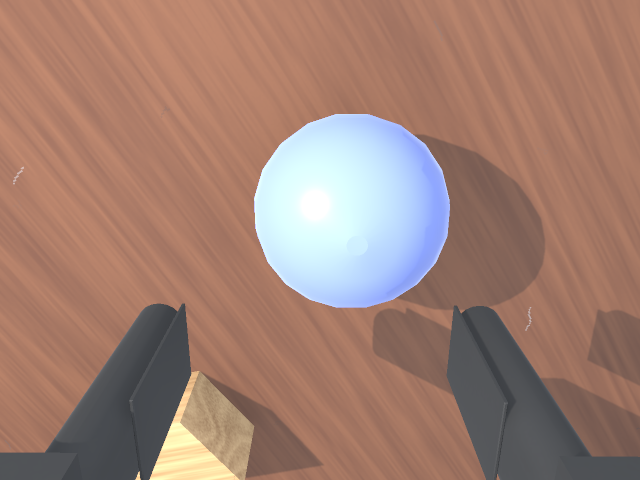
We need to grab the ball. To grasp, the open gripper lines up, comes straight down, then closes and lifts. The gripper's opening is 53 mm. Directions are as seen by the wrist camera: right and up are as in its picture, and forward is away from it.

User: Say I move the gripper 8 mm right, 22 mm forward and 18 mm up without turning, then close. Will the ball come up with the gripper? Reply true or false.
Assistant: true

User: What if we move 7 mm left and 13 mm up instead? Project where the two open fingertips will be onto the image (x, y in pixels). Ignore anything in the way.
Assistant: (155, 276) and (416, 277)

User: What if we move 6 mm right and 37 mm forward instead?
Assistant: (246, 313) and (440, 315)
